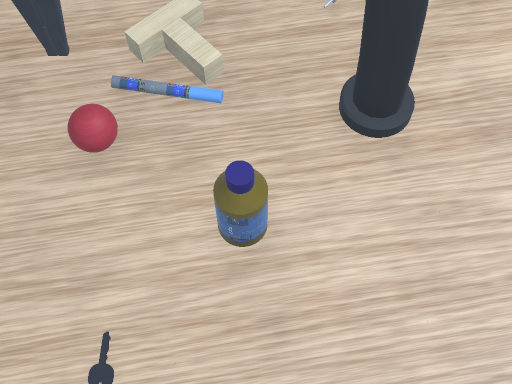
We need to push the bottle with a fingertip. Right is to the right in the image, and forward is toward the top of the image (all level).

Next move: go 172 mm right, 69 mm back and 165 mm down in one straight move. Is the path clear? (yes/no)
no
